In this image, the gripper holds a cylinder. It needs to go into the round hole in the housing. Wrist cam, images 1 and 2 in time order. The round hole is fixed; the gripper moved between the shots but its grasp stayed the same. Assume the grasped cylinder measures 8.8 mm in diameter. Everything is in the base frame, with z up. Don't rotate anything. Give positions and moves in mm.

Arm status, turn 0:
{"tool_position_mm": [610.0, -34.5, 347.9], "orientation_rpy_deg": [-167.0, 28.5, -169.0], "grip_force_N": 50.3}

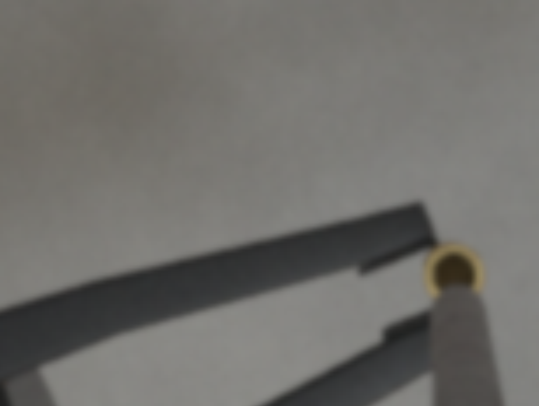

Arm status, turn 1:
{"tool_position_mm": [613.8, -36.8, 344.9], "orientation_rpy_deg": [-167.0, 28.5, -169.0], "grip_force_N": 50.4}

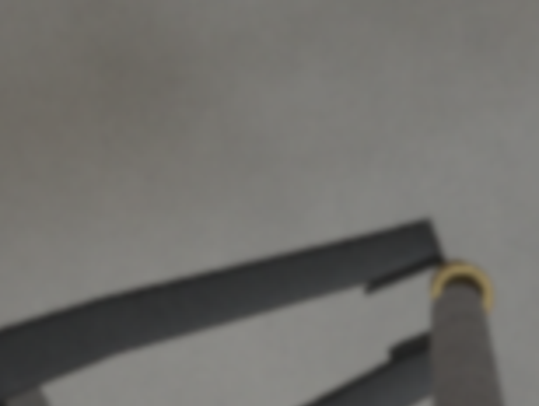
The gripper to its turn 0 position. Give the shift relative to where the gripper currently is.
[-3.8, 2.3, 3.0]
